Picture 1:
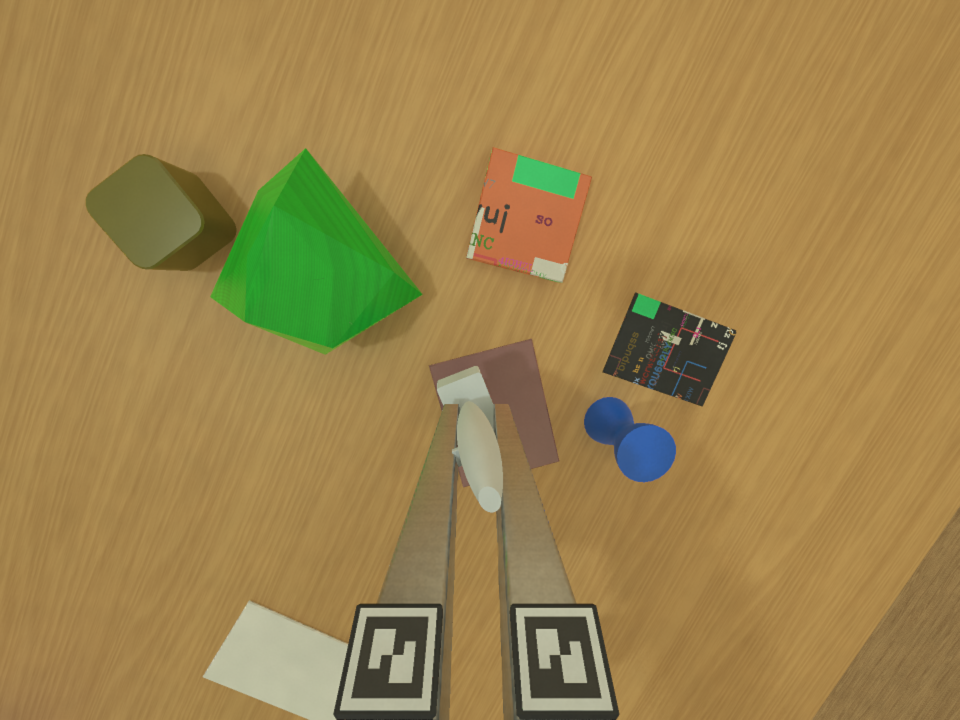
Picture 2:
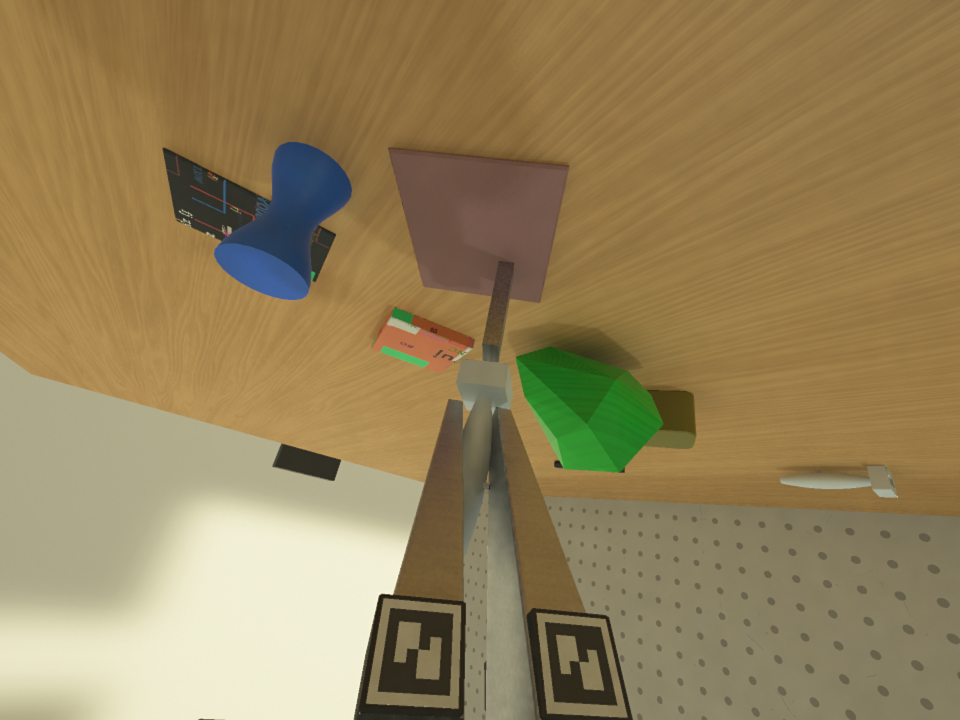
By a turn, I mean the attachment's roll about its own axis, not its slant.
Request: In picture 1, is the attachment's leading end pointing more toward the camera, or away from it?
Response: Away
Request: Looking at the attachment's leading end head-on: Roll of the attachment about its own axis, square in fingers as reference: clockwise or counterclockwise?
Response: Clockwise
